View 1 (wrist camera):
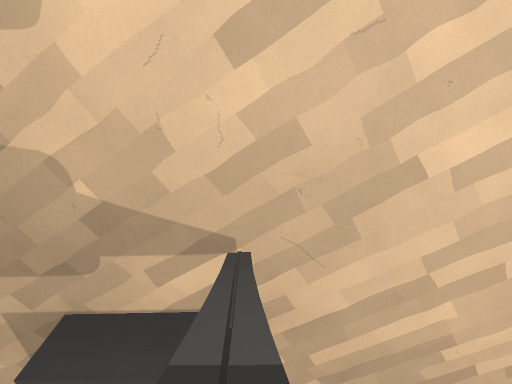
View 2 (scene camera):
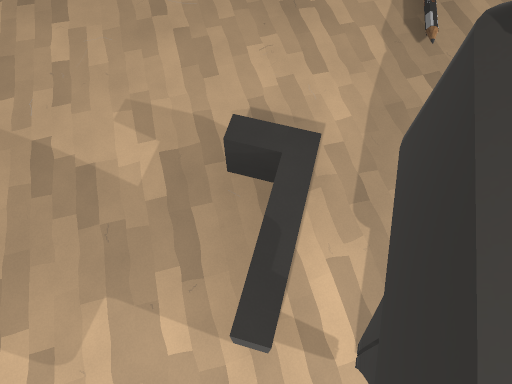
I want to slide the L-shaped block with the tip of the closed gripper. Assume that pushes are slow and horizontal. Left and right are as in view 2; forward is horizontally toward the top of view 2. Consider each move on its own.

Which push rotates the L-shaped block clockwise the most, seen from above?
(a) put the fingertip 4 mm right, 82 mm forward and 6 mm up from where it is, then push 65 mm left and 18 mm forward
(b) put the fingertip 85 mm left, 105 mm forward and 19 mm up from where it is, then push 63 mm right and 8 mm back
(b)

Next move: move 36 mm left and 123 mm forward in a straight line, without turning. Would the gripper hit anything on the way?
Yes

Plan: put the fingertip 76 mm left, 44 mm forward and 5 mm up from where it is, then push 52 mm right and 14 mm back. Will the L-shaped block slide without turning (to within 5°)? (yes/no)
no

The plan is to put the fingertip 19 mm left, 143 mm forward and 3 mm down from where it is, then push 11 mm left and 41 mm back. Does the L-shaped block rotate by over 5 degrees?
No.

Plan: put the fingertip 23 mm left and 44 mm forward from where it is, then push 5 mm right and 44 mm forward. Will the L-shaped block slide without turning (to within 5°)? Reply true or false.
true

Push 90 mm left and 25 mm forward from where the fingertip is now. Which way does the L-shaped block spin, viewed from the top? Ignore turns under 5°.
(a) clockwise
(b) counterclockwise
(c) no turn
a

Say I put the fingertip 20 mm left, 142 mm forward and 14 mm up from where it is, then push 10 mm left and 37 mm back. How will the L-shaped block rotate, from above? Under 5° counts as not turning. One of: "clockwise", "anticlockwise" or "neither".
neither

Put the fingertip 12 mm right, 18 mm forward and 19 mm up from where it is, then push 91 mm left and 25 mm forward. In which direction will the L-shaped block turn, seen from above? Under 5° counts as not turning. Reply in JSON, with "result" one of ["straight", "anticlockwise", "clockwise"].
{"result": "clockwise"}

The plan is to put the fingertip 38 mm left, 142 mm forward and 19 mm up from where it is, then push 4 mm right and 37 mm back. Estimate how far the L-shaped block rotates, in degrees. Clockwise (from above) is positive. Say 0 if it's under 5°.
0

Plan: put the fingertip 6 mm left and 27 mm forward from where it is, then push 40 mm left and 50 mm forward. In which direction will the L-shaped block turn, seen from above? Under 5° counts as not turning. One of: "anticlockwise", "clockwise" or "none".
none
